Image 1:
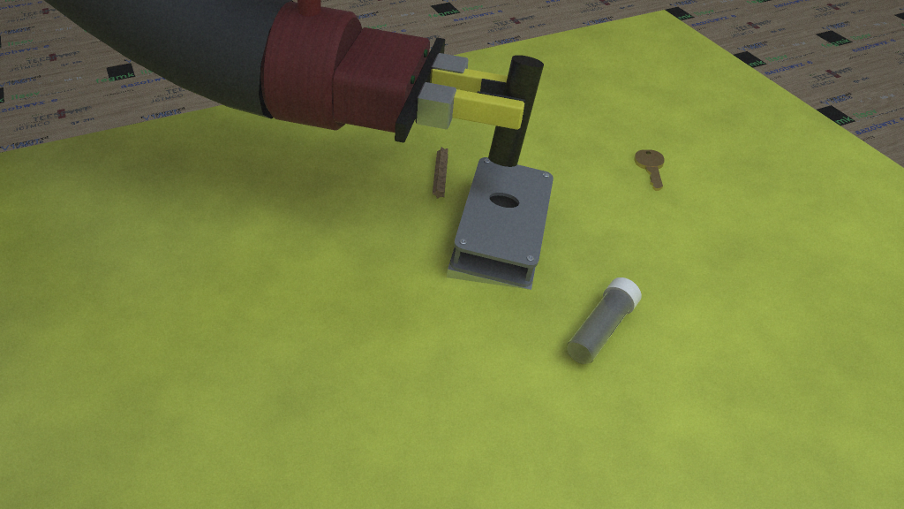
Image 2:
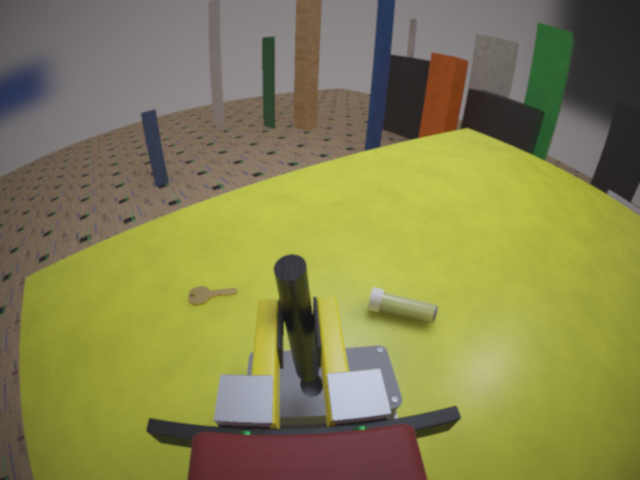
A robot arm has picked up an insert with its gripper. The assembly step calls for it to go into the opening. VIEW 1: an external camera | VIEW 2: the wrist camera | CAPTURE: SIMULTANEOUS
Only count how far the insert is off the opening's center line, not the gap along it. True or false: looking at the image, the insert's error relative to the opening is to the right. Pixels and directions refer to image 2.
False
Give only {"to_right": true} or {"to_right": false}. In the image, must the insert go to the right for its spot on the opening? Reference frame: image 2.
{"to_right": true}
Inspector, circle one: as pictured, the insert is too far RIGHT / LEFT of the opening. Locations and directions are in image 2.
Left
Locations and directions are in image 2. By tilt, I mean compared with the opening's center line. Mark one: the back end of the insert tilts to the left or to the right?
left
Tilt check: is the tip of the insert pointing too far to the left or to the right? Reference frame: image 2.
right
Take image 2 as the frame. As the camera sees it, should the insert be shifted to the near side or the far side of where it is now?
the far side
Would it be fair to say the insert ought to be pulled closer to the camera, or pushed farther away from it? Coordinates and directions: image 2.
pushed
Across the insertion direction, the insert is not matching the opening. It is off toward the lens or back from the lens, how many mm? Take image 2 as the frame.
Toward the lens, 7 mm.
